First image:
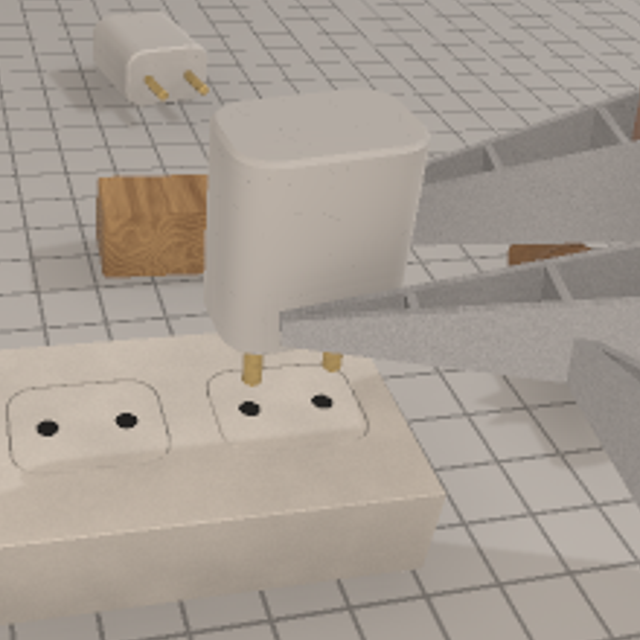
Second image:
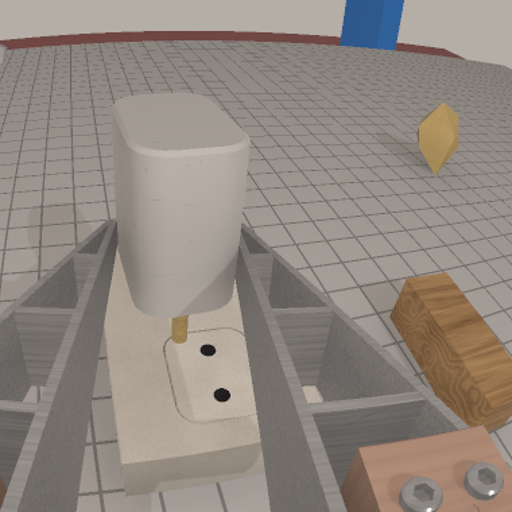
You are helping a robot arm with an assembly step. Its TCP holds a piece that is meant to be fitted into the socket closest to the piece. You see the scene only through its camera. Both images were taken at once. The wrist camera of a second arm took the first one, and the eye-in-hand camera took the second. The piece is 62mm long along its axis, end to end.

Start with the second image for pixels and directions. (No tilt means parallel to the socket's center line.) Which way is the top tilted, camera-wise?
Away from the camera.
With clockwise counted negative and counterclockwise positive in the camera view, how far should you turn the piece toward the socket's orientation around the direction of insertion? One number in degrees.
-4°
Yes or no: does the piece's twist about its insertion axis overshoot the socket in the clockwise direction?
No
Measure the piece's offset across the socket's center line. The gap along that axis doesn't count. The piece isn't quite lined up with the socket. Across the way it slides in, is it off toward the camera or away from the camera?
away
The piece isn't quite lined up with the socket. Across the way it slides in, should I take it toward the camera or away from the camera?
toward
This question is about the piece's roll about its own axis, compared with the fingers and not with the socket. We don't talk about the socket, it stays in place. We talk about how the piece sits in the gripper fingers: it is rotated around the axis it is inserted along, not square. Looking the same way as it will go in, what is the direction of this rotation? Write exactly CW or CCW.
CCW
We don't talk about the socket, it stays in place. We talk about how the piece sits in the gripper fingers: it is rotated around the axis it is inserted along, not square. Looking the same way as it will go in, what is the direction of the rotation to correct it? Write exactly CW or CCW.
CW
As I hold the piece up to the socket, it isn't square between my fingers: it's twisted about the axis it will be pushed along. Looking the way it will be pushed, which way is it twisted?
Counterclockwise
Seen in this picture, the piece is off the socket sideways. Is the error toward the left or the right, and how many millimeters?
Toward the left, 15.4 mm
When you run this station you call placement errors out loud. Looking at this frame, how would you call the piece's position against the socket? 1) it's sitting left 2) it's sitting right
1
